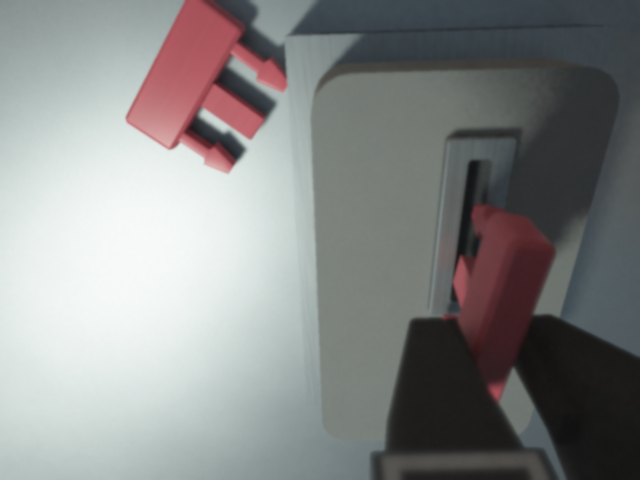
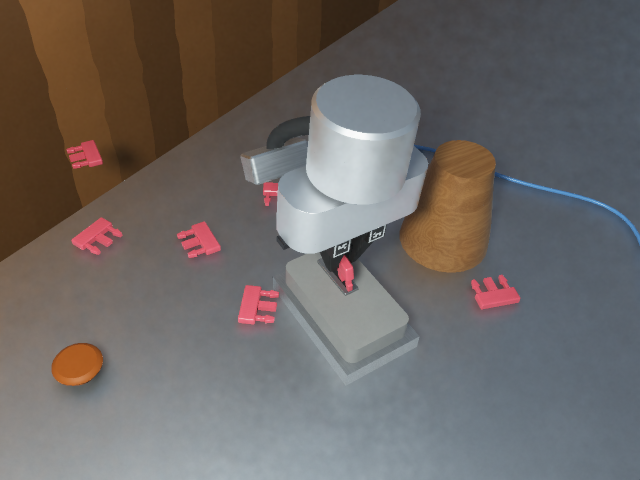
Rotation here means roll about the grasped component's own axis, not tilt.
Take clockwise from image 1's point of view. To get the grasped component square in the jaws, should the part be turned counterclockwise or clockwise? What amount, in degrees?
10 degrees counterclockwise

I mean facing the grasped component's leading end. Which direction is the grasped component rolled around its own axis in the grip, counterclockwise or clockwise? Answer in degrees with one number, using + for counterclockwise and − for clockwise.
10
